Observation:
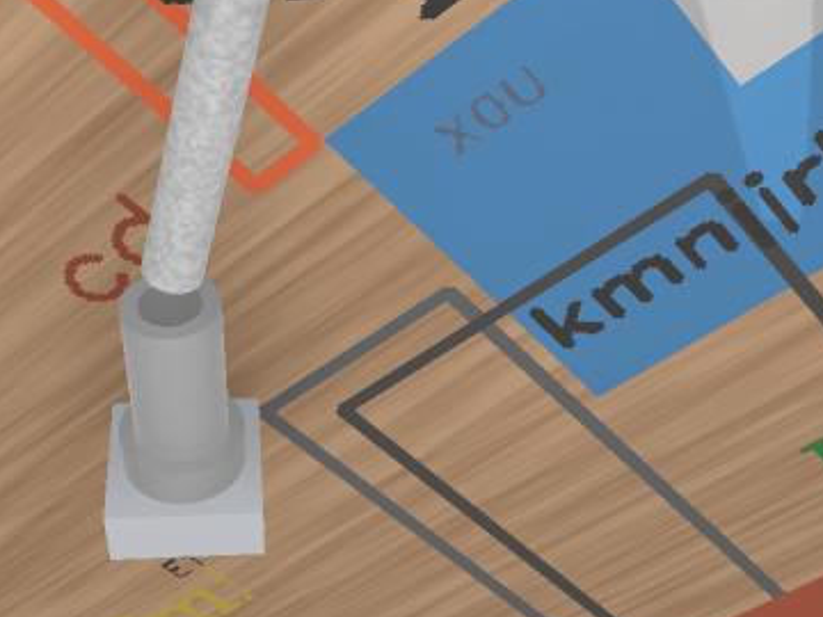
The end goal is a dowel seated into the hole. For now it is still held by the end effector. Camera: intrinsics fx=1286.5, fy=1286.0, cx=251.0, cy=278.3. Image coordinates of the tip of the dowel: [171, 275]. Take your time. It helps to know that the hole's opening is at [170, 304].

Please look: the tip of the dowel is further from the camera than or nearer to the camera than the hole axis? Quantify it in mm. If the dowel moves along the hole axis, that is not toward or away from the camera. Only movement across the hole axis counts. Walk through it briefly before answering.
Tip at [171, 275], hole at [170, 304]
Gap along the axis ≈ 6.0 mm
Pushed straight in, it lands at [175, 314]
Its miss has a component of 10.8 px nearer to the camera
Scale that way ≈ 5.64 px/mm
Offset = 10.8 / 5.64 = 1.9 mm
=> 1.9 mm nearer

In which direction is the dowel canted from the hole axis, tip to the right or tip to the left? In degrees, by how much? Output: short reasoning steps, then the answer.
Tip at [171, 275]
30 mm back along its center line: [221, 45]
If it were straight, that would be at [149, 42]
The difference has a component of 71.3 px to the right
At about 10.12 px/mm, that's 71.3 / 10.12 = 7.0 mm
Its rear end leans asin(7.0 / 30) = 13° that way, so its tip points to the left
=> 13° left

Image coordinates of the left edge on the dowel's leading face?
[140, 272]

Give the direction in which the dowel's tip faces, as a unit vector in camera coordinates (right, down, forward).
[-0.20, 0.76, 0.62]

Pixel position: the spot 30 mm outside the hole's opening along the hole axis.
[148, 85]
